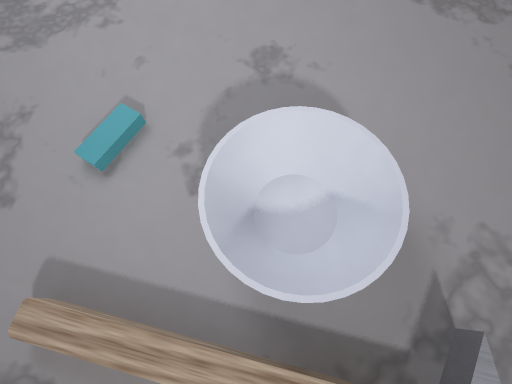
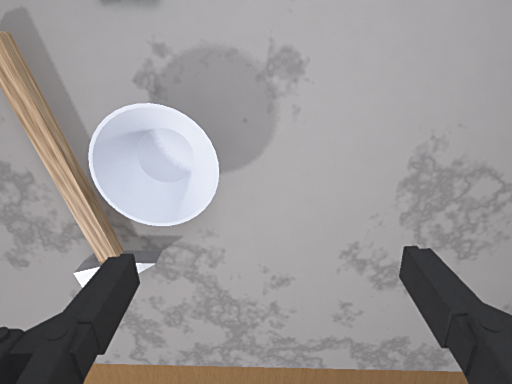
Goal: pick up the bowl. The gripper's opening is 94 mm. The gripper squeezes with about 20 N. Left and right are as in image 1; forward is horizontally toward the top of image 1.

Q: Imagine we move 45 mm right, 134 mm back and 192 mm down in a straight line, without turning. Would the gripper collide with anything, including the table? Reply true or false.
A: false
